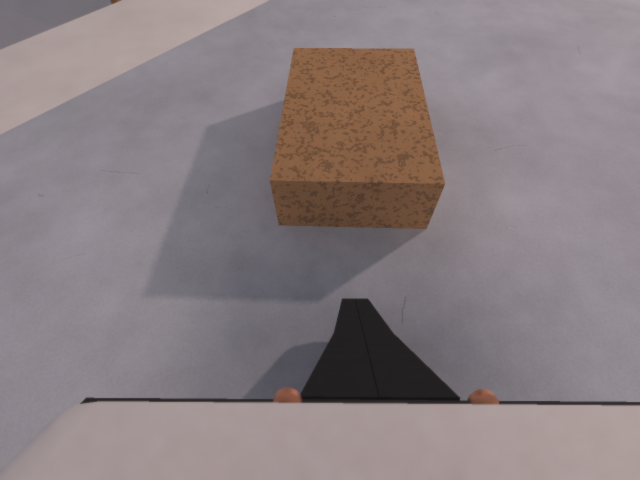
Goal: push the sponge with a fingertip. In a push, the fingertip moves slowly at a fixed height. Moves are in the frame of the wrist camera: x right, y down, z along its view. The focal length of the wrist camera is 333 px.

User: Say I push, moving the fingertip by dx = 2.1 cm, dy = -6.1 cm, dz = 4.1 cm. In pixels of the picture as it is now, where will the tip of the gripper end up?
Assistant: (388, 164)

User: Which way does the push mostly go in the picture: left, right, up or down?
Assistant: up

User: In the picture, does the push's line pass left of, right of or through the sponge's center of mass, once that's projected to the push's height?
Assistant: Right of it

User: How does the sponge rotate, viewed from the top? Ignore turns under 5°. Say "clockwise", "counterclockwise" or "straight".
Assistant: counterclockwise
